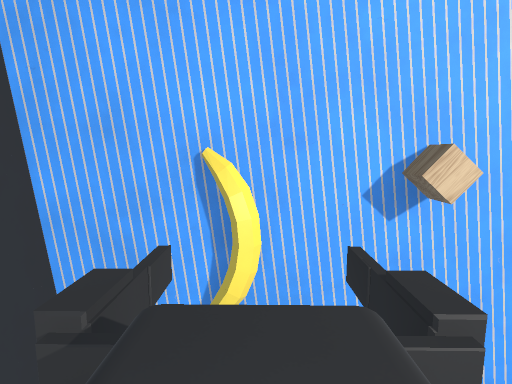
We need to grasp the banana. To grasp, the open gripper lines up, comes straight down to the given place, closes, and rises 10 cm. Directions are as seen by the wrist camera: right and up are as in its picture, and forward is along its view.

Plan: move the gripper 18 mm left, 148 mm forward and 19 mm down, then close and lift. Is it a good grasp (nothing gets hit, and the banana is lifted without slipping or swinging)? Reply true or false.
true
